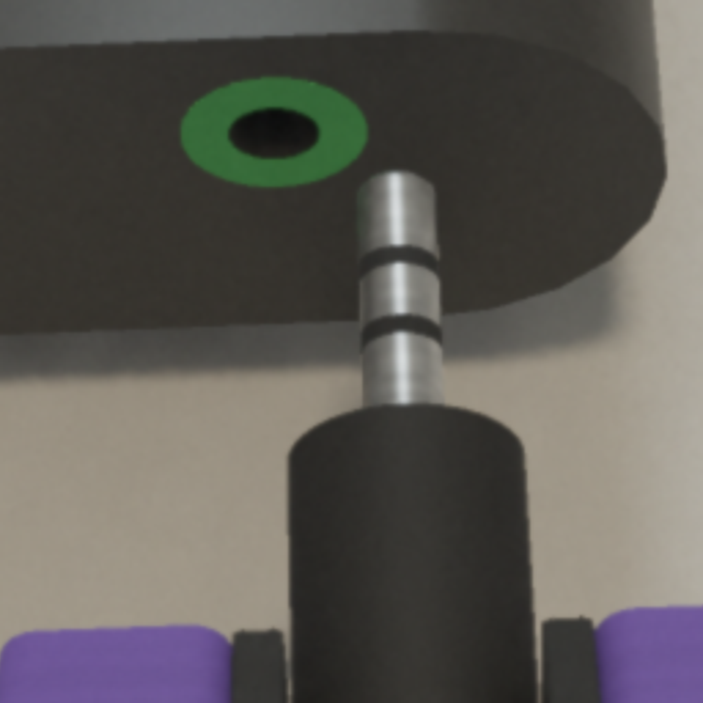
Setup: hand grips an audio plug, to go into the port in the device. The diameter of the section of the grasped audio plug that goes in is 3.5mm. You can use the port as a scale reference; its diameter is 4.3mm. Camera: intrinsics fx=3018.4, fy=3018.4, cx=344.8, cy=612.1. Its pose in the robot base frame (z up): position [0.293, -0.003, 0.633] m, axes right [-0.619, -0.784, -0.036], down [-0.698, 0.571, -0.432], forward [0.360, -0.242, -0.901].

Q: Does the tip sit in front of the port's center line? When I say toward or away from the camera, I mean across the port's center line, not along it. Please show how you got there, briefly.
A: Tip at (395, 185), port at (273, 133)
Gap along the axis ≈ 4.5 mm
Pushed straight in, it lands at (392, 102)
Its miss has a component of 27.2 px toward the viewer
Scale that way ≈ 12.74 px/mm
Offset = 27.2 / 12.74 = 2.1 mm
Final answer: yes
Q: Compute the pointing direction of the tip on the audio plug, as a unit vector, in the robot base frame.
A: [0.80, -0.60, 0.00]
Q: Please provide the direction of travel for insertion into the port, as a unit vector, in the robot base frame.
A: [0.80, -0.60, 0.00]
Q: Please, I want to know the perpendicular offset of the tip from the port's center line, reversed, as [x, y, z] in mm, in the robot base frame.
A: [3.3, 4.4, -2.0]
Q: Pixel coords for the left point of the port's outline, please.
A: (227, 134)
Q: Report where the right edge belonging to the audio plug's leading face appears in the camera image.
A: (422, 185)
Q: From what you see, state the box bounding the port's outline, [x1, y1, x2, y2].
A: [227, 106, 320, 159]
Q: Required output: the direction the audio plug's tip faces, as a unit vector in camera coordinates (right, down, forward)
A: [-0.03, -0.90, 0.43]
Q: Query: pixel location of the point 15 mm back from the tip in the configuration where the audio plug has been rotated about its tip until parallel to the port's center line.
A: (406, 482)
